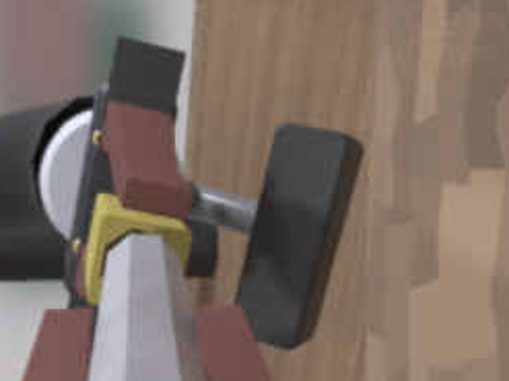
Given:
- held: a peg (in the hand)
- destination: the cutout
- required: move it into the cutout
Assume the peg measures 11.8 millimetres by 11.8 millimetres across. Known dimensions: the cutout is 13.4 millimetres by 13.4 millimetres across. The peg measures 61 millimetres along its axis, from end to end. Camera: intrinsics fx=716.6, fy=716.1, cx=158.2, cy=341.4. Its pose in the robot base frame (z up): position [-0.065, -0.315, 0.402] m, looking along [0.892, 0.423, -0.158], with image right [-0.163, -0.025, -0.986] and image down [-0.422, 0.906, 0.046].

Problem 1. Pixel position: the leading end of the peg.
(142, 270)

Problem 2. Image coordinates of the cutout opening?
(139, 267)

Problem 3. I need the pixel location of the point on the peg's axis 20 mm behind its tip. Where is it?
(144, 309)

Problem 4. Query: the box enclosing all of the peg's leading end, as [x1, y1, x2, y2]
[106, 234, 179, 305]

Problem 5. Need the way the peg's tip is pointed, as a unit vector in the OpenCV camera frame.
[-0.03, -0.36, 0.93]

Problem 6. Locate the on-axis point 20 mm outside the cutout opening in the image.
(149, 295)

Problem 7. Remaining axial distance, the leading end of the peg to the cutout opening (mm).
Hard to tell when looking along the axis: roughly 0 to 14 mm. A look from the side would help.

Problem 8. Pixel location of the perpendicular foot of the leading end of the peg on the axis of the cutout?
(144, 281)

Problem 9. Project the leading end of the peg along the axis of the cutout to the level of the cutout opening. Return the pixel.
(137, 257)

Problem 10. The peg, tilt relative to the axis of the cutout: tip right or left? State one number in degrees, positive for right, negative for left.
5

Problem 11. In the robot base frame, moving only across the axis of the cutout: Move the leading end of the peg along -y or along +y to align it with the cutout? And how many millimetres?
2 mm +y

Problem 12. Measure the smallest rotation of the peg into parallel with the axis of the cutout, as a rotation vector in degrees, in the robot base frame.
[1, -4, 3]

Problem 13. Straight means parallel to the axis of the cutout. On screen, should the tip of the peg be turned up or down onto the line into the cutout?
down

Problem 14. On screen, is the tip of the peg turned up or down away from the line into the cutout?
up

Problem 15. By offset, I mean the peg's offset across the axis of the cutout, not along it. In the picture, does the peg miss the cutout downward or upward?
It misses upward in the picture.

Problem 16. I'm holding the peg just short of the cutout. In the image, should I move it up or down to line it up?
down

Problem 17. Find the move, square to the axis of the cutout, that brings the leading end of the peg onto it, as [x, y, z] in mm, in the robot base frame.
[-0.3, 1.9, -0.3]
